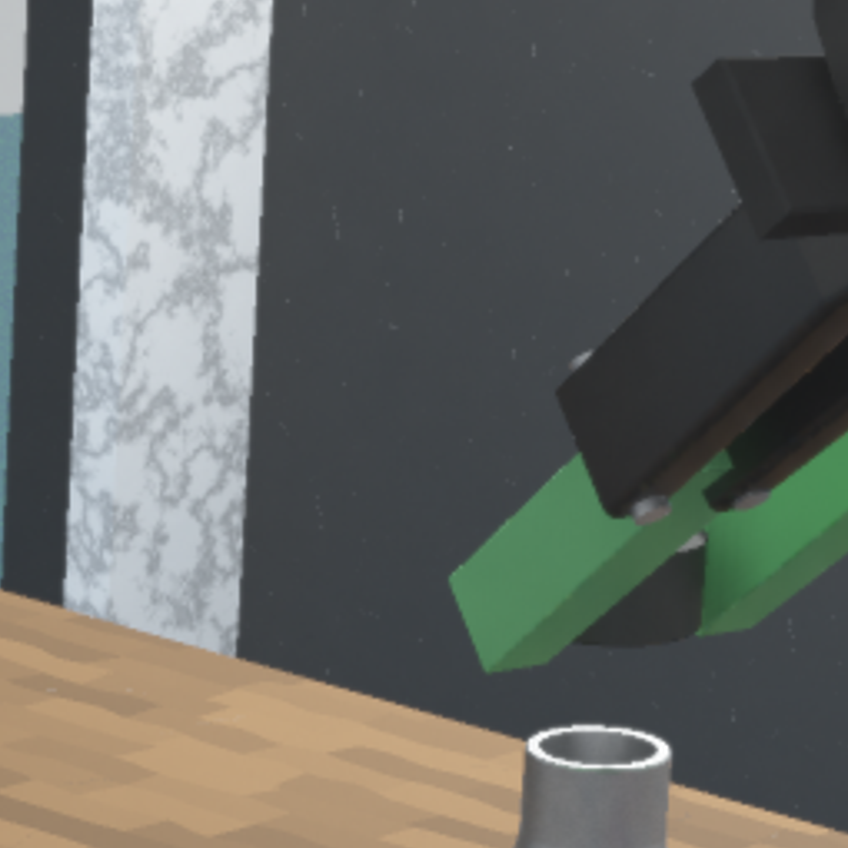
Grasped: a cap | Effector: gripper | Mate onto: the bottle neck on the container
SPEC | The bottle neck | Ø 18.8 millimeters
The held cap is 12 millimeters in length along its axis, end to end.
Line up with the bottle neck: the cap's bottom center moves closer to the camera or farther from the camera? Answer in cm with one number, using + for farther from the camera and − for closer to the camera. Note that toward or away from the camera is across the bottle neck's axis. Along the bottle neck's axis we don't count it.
-0.01
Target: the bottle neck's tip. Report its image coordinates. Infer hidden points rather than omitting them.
(598, 747)
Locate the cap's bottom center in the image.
(606, 621)
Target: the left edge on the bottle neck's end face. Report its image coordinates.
(525, 743)
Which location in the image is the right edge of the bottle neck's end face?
(671, 751)
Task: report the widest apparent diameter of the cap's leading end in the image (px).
189
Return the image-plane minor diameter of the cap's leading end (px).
50
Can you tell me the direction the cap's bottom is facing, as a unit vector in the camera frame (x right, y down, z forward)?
[-0.09, 0.98, 0.16]
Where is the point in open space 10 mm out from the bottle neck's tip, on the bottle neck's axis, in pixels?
(603, 672)
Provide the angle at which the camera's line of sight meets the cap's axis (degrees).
75
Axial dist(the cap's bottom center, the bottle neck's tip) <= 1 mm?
no
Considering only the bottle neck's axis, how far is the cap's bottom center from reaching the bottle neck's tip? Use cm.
1.68 cm
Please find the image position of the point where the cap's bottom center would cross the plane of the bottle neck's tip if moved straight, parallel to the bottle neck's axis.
(597, 747)
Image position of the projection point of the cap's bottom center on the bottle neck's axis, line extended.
(607, 621)
